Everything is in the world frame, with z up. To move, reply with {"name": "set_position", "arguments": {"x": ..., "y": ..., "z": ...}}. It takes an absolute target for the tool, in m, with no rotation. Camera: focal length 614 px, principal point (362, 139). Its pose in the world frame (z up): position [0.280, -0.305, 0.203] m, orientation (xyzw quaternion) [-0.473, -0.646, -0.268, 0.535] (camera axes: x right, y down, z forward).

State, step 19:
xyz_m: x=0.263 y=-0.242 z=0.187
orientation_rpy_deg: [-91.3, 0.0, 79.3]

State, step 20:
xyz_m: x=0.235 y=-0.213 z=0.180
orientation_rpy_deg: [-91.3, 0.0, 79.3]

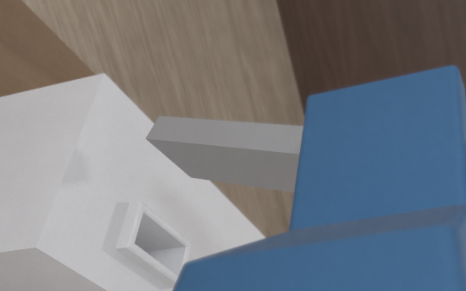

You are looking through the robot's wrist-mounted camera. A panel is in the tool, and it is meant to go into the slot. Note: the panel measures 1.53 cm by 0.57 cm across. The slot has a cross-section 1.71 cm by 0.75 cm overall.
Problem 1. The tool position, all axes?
x=0.235 y=-0.213 z=0.180
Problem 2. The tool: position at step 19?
x=0.263 y=-0.242 z=0.187
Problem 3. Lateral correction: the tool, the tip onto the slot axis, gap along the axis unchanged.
{"name": "set_position", "arguments": {"x": 0.252, "y": -0.201, "z": 0.180}}
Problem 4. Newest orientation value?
[-91.3, 0.0, 79.3]
